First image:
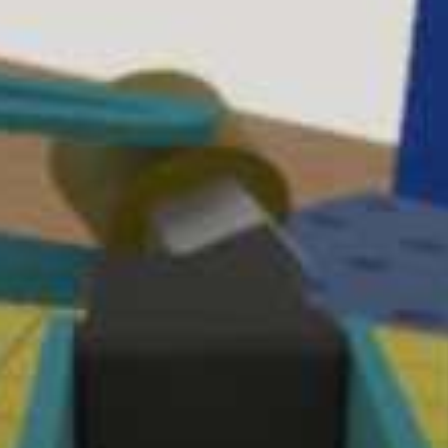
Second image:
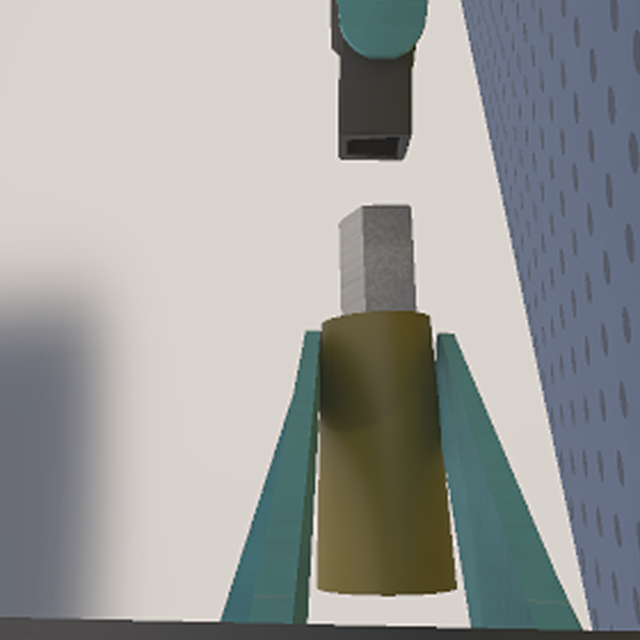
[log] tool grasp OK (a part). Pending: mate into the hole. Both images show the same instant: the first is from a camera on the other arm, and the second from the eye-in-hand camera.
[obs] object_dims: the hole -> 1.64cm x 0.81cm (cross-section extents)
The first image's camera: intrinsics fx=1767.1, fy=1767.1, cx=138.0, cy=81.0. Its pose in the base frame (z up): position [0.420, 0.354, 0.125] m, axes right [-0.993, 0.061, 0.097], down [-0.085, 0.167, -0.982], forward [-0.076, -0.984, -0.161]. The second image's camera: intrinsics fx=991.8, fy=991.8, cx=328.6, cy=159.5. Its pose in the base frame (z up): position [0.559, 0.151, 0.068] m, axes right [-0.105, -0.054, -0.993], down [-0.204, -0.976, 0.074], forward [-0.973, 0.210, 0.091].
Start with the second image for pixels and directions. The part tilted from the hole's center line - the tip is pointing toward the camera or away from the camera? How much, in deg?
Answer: Away, 6°

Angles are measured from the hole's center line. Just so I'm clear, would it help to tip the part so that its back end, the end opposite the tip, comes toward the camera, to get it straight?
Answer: No

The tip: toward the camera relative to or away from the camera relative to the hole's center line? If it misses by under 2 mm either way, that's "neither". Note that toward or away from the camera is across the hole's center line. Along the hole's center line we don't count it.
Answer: Away

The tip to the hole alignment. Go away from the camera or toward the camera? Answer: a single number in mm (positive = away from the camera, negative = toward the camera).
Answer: -5.8

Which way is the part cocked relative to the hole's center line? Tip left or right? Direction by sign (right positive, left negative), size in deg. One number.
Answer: -2

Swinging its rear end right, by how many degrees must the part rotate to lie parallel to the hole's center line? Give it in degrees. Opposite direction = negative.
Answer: -2

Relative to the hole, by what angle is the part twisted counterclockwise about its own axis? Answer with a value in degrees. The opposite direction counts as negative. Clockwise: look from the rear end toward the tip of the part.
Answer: -21

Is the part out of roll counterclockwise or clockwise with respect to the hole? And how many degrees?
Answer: Clockwise, 21°

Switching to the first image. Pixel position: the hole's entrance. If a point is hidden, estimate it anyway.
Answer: (187, 305)

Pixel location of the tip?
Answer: (234, 268)

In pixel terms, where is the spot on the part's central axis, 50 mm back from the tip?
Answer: (151, 156)

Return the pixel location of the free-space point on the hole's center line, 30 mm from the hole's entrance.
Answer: (165, 212)

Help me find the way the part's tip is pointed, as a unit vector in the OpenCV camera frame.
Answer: [0.17, 0.19, -0.97]

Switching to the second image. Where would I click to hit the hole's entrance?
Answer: (373, 148)

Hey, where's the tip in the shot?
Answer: (370, 214)

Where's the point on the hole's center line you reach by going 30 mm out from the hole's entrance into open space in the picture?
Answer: (372, 334)

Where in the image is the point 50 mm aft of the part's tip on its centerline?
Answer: (383, 533)

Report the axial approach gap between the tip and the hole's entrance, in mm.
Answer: 10.1 mm

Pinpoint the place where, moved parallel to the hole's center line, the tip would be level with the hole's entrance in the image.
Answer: (371, 155)

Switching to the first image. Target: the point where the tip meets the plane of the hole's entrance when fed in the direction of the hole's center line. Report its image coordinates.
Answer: (245, 303)
